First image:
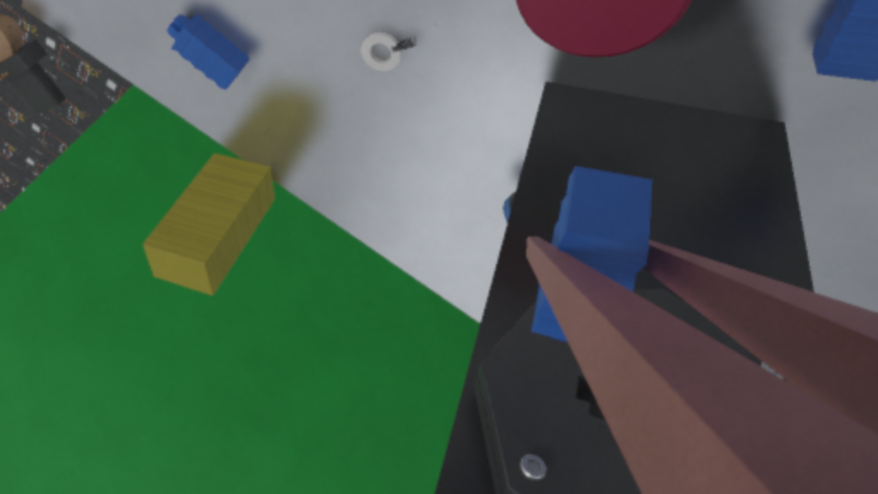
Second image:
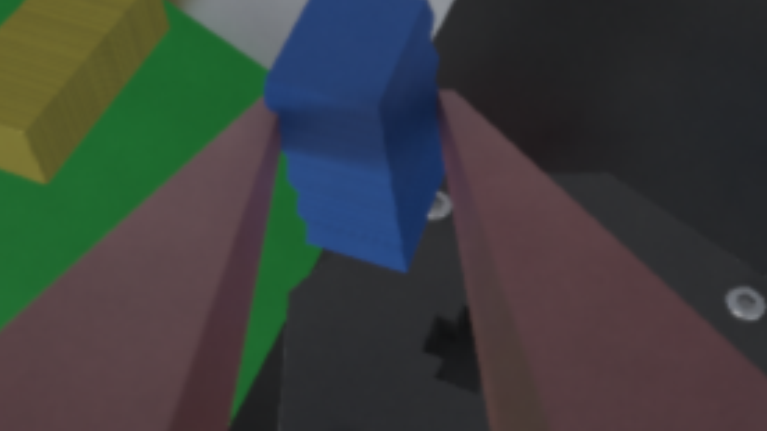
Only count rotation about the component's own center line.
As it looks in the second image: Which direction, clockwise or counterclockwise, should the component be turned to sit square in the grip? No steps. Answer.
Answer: Counterclockwise
